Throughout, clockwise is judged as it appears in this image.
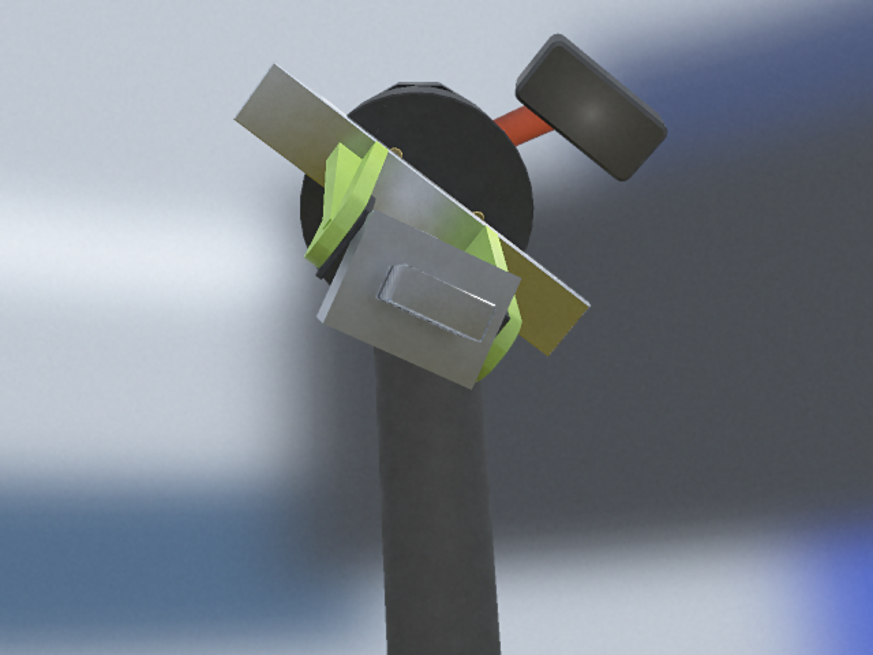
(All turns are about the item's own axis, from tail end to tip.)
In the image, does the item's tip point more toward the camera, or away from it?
Toward
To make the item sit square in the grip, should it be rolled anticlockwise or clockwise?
Clockwise
